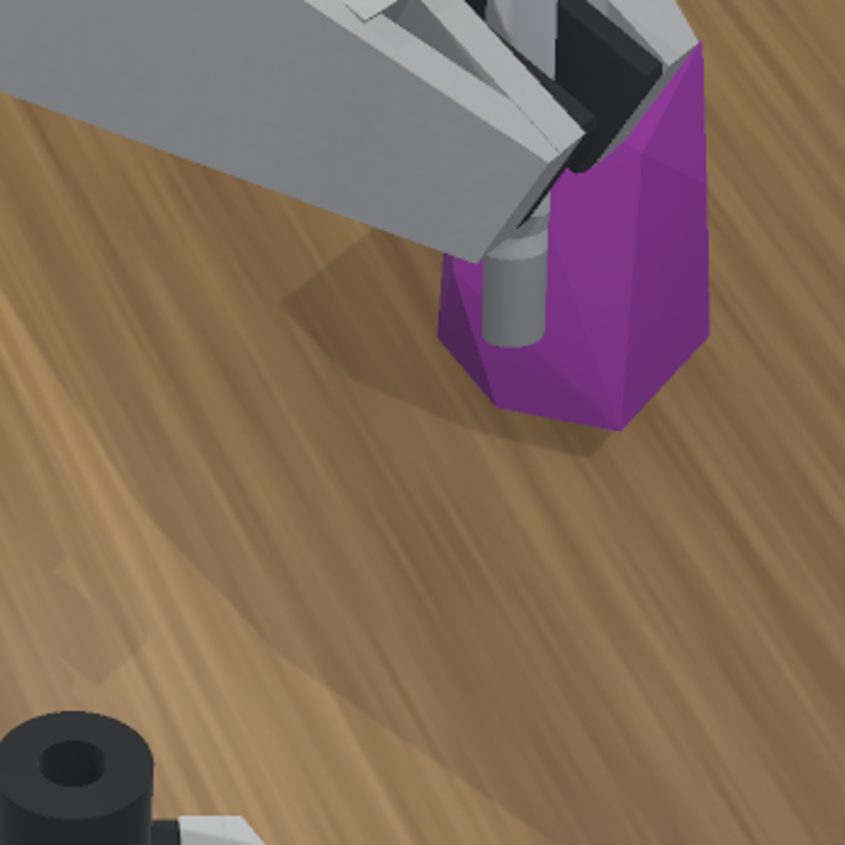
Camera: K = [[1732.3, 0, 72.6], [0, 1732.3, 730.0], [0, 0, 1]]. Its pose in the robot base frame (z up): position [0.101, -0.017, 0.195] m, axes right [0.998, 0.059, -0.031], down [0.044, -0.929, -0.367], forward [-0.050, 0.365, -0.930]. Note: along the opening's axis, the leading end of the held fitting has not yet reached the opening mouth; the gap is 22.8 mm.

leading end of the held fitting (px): [513, 335]
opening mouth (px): [73, 763]
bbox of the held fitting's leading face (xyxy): [482, 322, 544, 347]
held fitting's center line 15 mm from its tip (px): [517, 129]
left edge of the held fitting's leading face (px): [482, 336]
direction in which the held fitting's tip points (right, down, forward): [0.13, 0.81, 0.58]
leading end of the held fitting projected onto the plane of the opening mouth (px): [467, 587]
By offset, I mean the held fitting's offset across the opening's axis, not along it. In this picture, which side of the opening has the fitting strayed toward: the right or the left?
It has strayed toward the right.
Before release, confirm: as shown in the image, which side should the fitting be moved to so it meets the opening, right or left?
Left
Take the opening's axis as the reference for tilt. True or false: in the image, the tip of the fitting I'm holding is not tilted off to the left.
True
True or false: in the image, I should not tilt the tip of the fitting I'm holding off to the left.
False
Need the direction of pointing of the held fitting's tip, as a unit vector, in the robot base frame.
[0.13, -0.53, -0.84]
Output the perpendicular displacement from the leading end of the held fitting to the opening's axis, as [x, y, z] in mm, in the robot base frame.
[-30.7, -20.9, 11.0]
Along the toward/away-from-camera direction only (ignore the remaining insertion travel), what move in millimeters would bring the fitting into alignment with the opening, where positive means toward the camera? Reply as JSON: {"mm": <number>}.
{"mm": 26.2}
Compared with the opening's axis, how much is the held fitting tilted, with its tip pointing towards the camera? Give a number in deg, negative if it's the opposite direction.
+3.9
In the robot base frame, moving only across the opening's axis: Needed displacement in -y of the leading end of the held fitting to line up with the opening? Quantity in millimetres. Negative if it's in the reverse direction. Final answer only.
+20.9
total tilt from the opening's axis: 8.9°
